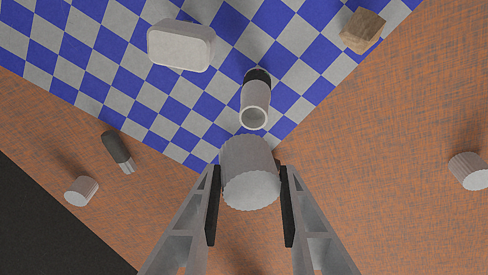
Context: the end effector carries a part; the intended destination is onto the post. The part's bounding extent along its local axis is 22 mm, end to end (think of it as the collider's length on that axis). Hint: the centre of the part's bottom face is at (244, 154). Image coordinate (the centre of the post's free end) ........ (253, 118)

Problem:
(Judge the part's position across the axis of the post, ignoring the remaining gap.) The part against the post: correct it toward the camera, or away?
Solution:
away
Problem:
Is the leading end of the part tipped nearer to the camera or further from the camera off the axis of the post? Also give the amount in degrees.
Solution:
2 deg nearer
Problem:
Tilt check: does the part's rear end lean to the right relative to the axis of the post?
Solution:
yes
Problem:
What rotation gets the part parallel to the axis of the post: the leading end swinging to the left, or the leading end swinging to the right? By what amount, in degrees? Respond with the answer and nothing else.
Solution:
13 deg right
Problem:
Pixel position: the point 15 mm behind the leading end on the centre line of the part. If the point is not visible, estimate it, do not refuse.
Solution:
(249, 178)
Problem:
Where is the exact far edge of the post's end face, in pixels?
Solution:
(251, 130)
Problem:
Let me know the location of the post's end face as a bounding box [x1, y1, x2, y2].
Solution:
[238, 105, 268, 130]
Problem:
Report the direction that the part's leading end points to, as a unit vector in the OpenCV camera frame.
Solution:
[-0.14, -0.61, 0.78]
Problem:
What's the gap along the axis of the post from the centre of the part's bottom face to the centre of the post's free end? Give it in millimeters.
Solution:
42 mm
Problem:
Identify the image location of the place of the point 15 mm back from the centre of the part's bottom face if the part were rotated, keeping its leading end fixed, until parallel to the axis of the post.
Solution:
(241, 176)
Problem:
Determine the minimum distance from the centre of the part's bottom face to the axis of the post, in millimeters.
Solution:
6
